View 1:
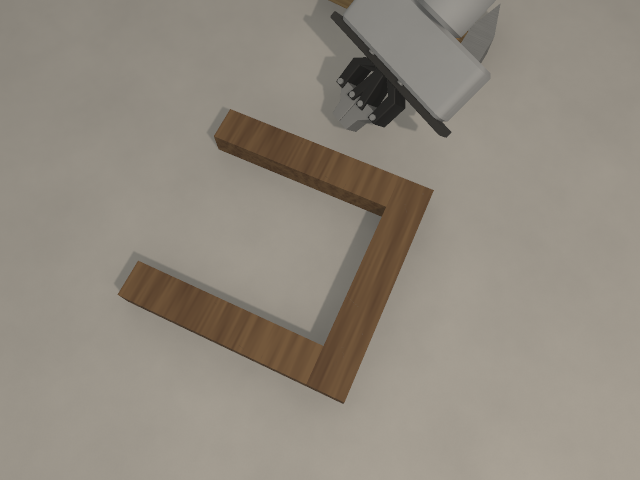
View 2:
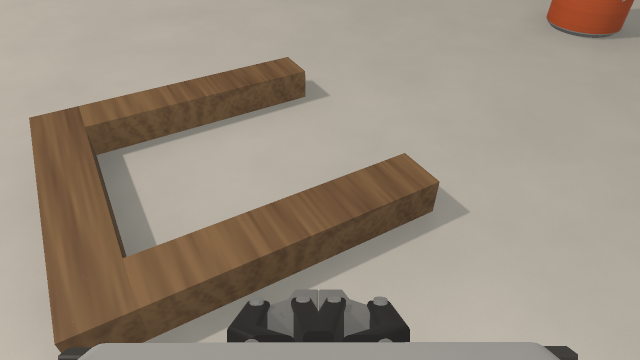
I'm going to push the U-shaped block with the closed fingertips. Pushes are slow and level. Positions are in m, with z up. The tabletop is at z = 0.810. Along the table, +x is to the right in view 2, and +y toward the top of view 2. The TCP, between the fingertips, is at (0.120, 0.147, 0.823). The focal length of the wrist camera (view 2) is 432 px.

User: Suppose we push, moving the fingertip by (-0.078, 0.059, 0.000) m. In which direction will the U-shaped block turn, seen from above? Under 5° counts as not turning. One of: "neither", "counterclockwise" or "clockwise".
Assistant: clockwise
